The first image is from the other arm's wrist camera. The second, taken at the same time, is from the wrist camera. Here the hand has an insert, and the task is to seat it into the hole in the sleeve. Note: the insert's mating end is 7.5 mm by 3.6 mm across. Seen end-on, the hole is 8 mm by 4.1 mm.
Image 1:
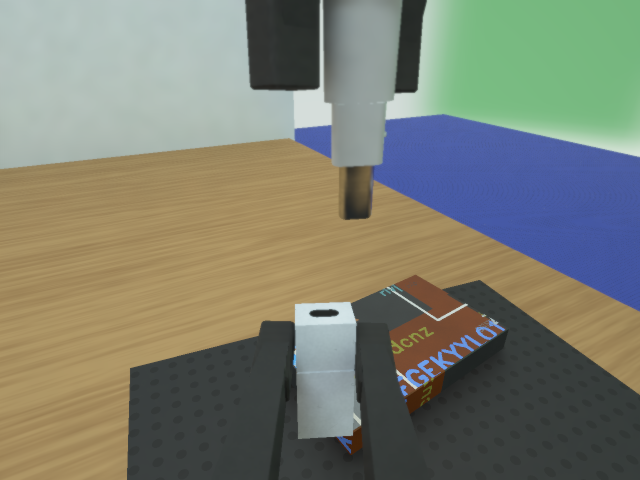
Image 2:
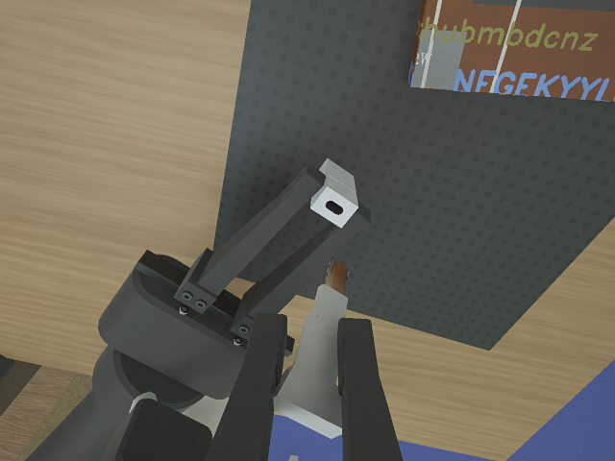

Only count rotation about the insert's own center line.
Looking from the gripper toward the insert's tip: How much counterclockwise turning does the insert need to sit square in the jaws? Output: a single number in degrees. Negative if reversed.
+30
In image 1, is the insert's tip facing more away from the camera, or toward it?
Away
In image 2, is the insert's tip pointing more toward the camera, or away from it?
Away
